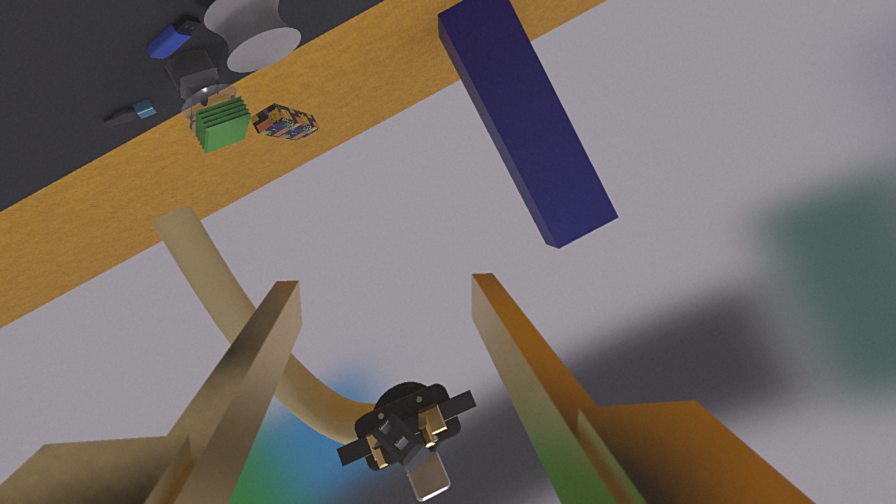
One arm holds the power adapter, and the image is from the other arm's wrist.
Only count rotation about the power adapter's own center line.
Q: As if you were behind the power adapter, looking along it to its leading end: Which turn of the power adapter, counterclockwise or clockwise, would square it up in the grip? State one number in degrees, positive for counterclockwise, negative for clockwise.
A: 25
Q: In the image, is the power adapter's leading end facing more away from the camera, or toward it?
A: Toward
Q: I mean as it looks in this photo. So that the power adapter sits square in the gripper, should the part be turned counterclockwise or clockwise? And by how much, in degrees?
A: 25° clockwise
